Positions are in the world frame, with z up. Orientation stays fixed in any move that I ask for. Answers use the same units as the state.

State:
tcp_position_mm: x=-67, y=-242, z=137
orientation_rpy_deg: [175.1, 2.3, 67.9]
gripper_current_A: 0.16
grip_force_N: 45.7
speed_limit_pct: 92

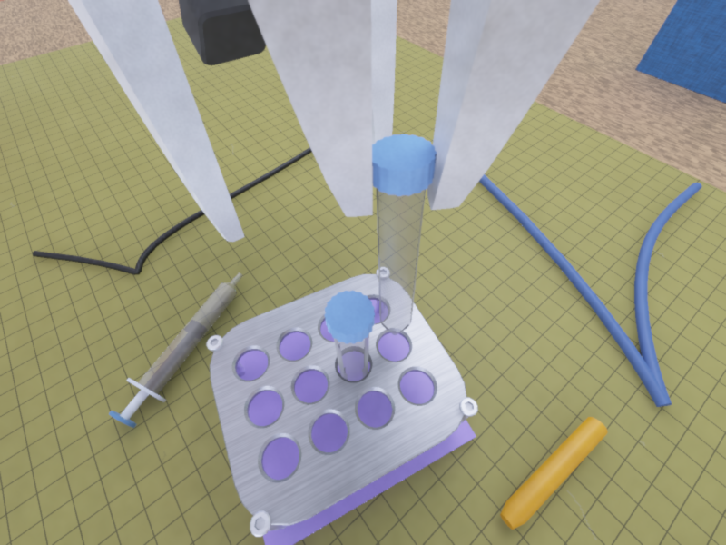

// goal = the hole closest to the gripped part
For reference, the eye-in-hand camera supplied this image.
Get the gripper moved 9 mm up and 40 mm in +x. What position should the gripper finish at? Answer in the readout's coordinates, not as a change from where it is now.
x=-27, y=-242, z=146
